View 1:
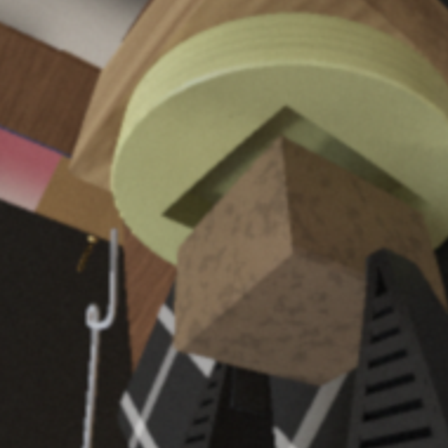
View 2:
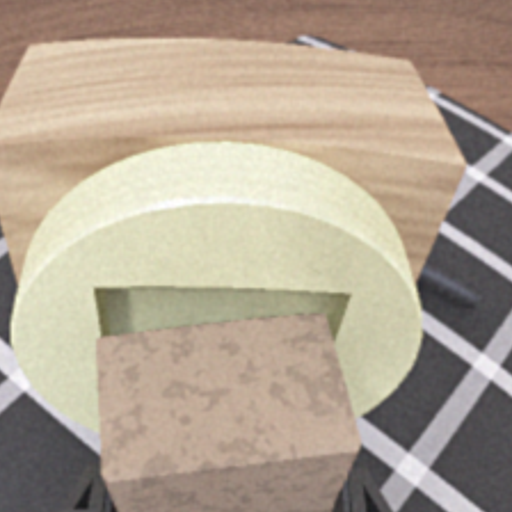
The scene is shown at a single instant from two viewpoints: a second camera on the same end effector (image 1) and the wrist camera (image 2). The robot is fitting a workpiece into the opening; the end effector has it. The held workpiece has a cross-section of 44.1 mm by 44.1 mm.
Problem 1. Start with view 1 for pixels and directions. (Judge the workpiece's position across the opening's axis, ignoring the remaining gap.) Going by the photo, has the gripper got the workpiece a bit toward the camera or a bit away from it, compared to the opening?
A bit away from the camera, 2.0 mm.
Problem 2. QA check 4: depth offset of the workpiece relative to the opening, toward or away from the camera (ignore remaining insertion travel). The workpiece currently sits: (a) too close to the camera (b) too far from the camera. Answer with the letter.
b
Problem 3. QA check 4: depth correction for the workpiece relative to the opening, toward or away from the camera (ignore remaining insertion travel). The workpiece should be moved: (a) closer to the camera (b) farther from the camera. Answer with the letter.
a
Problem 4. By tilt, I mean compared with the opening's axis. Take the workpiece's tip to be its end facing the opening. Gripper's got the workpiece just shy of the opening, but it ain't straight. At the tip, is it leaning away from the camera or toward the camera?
Away
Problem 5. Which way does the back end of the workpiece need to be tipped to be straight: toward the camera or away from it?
The back end needs to be tipped away from the camera.
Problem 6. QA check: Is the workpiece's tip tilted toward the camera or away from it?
The tip is tilted 5° away from the camera.
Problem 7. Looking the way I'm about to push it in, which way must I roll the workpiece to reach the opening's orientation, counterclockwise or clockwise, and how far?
Clockwise, 4°.
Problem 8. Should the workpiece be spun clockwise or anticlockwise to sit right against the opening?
clockwise
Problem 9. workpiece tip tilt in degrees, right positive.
-4
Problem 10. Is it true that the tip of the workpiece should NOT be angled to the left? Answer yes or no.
yes
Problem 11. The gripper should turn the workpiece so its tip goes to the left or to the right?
So the tip goes to the right.
